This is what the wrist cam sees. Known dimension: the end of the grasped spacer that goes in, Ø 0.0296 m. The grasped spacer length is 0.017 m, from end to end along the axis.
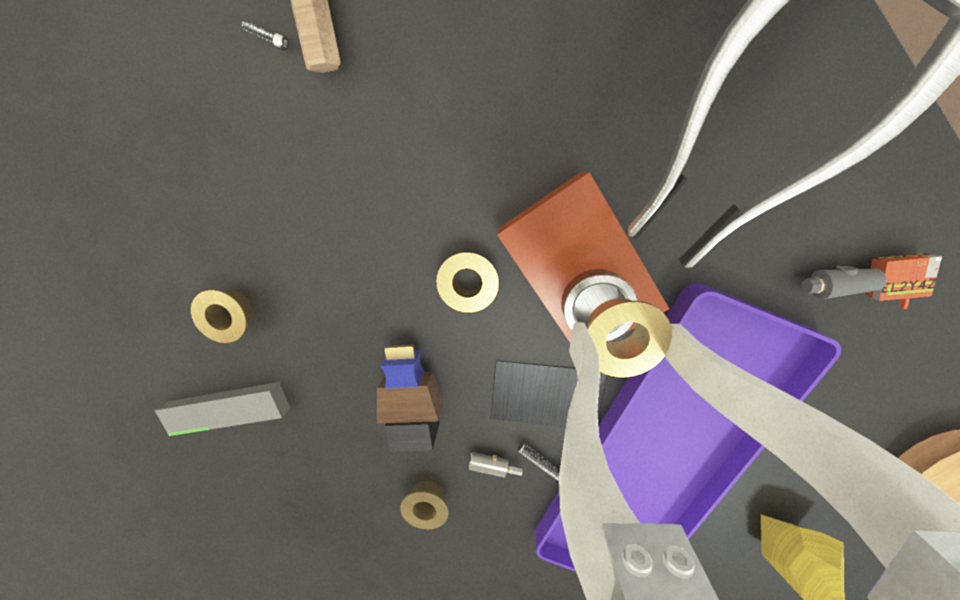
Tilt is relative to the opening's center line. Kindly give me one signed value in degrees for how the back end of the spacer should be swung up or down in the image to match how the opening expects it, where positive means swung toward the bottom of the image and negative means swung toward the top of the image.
-4°
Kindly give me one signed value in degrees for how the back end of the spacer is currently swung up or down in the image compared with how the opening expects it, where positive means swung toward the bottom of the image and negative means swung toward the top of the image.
+4°
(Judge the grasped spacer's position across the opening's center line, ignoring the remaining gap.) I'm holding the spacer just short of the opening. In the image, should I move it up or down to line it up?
down
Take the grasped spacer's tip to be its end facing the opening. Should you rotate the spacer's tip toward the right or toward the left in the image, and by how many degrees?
Toward the right, 3°
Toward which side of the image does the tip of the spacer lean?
Left
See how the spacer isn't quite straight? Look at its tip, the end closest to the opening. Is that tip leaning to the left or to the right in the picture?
Left
